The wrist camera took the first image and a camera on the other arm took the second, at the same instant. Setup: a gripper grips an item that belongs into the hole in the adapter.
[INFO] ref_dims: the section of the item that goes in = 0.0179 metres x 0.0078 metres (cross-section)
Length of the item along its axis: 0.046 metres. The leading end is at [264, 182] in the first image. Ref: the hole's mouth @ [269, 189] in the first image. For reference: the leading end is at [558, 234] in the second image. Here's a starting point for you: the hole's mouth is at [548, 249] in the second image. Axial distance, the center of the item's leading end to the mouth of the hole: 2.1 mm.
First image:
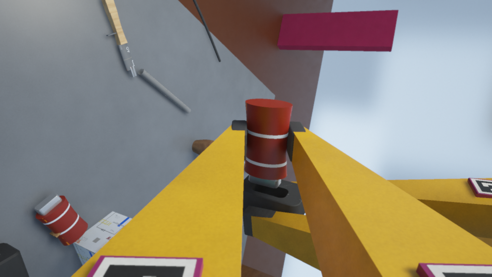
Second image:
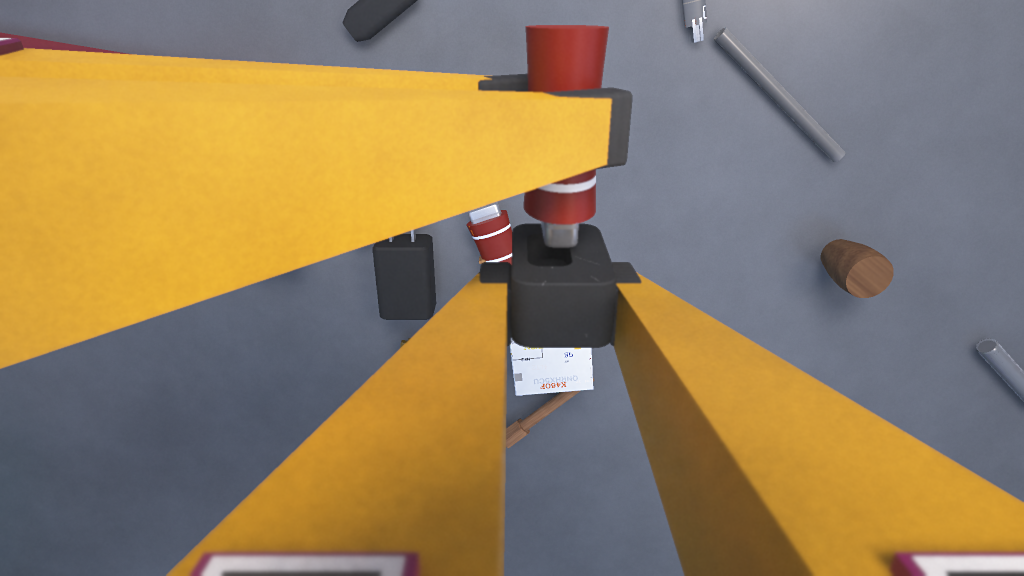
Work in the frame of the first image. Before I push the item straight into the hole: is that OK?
No. Shift the item 3.2 mm right and 3.9 mm toward the camera. Then slide it straight in.

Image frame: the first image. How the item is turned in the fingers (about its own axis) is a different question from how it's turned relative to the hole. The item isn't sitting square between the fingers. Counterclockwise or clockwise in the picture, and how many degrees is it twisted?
Clockwise, 25°
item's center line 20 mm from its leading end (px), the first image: [266, 150]
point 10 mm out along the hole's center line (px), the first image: [270, 173]
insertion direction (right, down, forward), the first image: [-0.02, 0.93, 0.37]
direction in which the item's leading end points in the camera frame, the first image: [-0.02, 0.93, 0.36]
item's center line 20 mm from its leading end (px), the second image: [561, 152]
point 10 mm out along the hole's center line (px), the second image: [549, 209]
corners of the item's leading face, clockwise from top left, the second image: [540, 222], [569, 222], [577, 247], [545, 247]
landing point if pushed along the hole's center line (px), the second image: [557, 242]
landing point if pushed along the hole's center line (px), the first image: [264, 185]
